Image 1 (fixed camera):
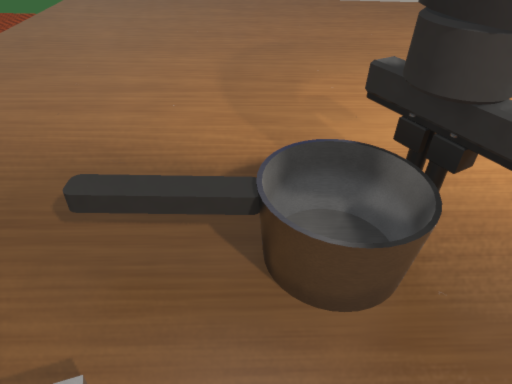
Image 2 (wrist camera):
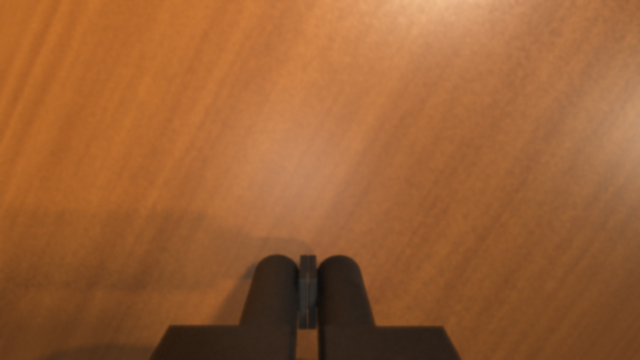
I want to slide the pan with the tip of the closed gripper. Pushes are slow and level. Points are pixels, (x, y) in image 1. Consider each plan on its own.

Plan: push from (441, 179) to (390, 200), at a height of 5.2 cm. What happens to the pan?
It slides, and turns clockwise by about 5° (seen from above).

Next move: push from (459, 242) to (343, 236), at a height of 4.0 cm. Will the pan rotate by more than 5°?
Yes.

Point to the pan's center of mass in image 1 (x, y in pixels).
(324, 226)

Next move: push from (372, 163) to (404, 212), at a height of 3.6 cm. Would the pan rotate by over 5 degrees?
Yes.
